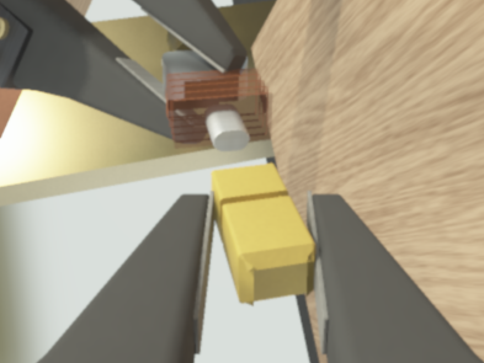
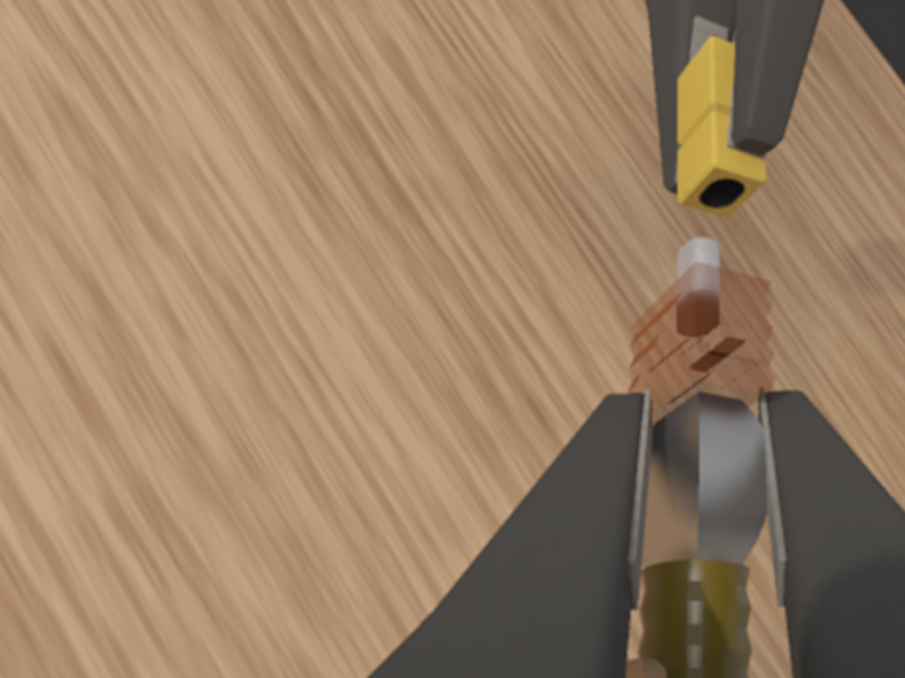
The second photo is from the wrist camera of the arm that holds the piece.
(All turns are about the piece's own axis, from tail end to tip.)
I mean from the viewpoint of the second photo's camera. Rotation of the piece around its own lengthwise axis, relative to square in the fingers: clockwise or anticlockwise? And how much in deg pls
clockwise, 28°

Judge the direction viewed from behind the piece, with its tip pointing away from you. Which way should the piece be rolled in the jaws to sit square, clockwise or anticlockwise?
anticlockwise

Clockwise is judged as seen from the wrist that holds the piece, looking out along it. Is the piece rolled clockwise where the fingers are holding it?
yes
